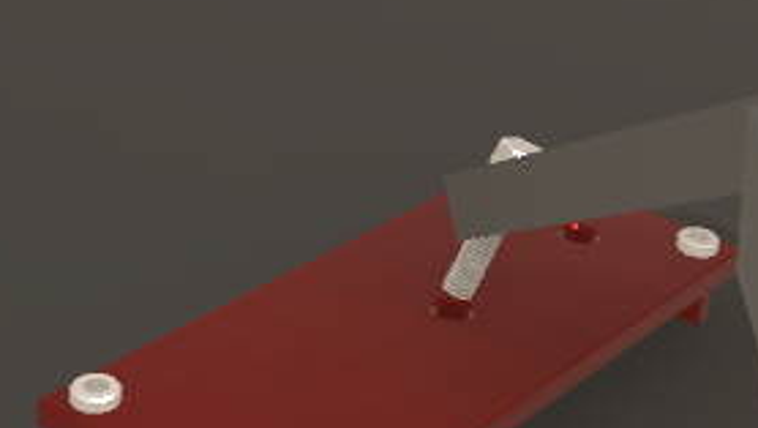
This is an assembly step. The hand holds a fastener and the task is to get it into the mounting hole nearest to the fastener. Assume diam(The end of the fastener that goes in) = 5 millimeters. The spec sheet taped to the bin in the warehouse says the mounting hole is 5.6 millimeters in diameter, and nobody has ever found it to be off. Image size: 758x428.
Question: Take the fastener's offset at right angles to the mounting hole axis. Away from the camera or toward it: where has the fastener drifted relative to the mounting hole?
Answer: Toward it
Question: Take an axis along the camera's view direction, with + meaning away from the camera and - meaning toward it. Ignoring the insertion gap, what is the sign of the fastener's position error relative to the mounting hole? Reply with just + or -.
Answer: -
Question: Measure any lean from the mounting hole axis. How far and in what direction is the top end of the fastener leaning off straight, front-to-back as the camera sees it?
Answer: 7.7° away from the camera
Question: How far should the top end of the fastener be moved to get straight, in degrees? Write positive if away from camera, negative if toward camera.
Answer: -7.7°
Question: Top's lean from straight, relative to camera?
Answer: 7.7° away from the camera.
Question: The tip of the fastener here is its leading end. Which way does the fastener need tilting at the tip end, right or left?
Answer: Right
